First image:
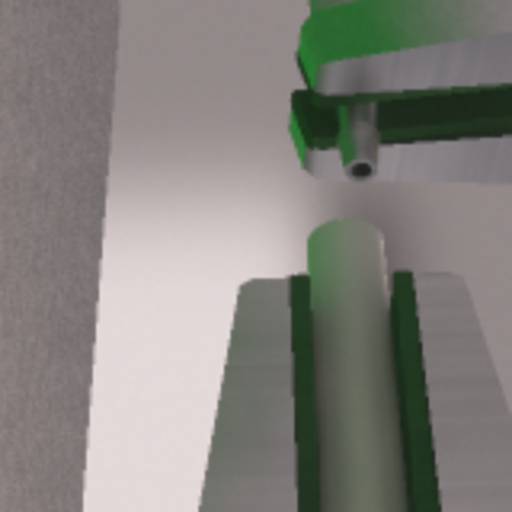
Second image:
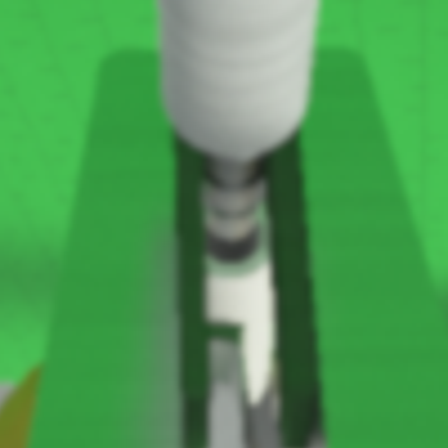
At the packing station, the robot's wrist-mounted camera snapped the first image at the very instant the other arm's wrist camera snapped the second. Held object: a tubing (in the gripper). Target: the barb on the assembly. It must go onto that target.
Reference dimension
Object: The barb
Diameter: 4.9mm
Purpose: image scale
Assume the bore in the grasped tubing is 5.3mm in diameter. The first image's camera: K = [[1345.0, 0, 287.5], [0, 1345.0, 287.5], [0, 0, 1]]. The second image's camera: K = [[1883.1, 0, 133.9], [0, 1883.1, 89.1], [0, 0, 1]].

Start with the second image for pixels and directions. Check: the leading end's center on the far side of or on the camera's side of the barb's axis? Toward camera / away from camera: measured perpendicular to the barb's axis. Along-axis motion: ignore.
far side
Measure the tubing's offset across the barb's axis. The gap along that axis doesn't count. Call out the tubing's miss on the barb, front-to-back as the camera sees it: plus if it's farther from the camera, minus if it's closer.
+2.4 mm
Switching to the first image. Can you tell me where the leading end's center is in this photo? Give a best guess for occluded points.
(344, 241)
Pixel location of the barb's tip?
(361, 170)
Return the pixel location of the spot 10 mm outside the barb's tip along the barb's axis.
(366, 238)
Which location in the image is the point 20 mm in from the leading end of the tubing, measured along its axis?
(355, 396)
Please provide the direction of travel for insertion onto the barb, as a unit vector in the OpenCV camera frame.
[-0.03, -0.78, 0.62]
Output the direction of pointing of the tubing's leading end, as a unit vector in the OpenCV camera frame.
[-0.03, -0.78, 0.62]
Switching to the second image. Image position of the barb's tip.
(230, 215)
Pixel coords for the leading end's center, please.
(230, 234)
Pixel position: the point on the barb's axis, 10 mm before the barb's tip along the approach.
(229, 260)
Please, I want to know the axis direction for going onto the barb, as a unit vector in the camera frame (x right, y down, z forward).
[-0.04, -0.42, -0.90]
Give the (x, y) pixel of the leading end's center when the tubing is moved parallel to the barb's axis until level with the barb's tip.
(232, 186)
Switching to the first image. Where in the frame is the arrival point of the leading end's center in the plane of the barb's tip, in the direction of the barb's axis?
(339, 170)
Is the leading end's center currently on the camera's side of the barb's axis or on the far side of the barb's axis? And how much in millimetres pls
0.2 mm to the camera's side
